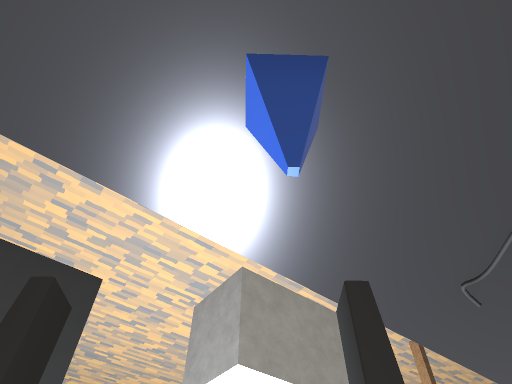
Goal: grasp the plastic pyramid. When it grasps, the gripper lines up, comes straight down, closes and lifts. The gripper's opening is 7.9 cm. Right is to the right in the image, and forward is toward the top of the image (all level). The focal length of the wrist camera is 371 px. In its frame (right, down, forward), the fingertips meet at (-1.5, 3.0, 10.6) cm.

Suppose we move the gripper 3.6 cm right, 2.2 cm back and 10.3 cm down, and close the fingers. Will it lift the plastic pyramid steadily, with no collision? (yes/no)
yes

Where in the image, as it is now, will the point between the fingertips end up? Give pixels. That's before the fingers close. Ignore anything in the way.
(295, 154)

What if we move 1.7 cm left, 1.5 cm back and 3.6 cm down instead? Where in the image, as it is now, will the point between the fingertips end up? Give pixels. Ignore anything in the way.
(172, 238)

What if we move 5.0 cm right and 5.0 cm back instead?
(350, 374)

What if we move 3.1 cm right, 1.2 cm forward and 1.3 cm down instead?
(308, 234)

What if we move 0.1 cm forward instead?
(201, 294)

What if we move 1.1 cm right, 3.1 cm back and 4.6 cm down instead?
(247, 245)

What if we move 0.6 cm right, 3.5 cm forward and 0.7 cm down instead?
(215, 187)

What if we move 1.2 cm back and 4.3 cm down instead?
(217, 219)
